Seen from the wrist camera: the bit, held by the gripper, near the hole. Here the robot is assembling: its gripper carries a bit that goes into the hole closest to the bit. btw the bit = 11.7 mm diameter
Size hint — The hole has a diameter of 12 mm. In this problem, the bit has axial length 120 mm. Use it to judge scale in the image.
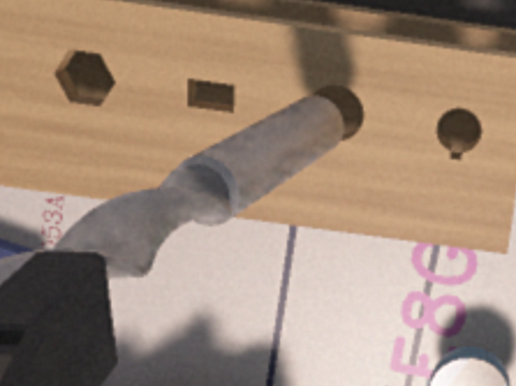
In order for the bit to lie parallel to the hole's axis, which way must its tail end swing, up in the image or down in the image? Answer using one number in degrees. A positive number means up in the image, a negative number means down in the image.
-1

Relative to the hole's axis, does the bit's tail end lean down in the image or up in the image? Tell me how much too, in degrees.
Up, 1°

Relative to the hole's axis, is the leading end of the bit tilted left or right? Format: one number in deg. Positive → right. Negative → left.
11

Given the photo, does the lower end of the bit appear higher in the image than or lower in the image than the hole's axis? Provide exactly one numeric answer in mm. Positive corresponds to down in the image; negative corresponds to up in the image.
0

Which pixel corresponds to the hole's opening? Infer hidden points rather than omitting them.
(335, 113)

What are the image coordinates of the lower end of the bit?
(317, 123)

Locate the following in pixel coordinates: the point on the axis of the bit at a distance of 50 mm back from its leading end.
(212, 187)

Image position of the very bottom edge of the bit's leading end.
(319, 146)

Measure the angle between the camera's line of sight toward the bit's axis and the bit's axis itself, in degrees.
24°

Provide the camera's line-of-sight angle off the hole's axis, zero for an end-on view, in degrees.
15°

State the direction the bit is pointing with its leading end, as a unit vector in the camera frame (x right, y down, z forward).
[0.19, -0.38, 0.91]

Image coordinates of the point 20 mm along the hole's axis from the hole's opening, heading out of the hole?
(321, 136)

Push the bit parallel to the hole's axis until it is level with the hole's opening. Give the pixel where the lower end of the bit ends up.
(325, 111)
